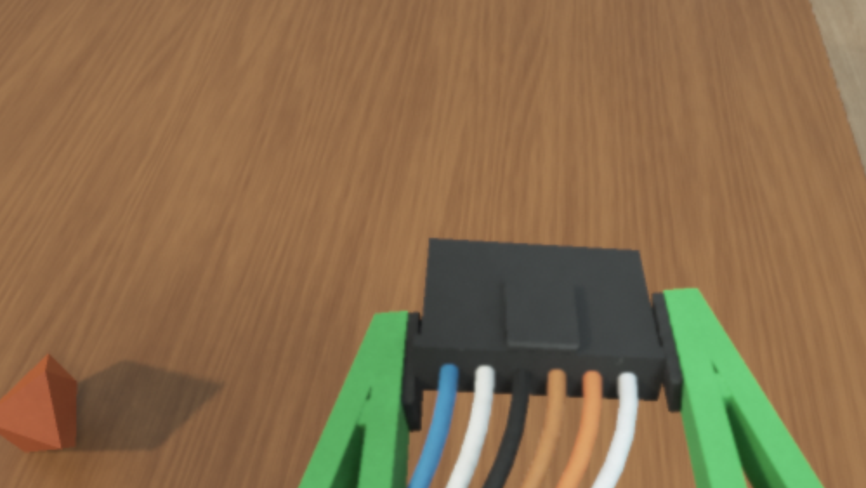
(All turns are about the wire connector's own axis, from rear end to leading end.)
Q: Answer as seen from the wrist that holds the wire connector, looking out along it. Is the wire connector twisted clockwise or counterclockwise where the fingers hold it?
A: clockwise
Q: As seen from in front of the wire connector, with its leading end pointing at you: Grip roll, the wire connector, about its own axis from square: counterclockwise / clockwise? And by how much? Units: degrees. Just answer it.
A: 9.7° counterclockwise
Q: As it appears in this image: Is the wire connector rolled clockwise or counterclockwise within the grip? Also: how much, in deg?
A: 9.7° clockwise
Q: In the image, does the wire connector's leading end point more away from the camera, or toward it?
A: away
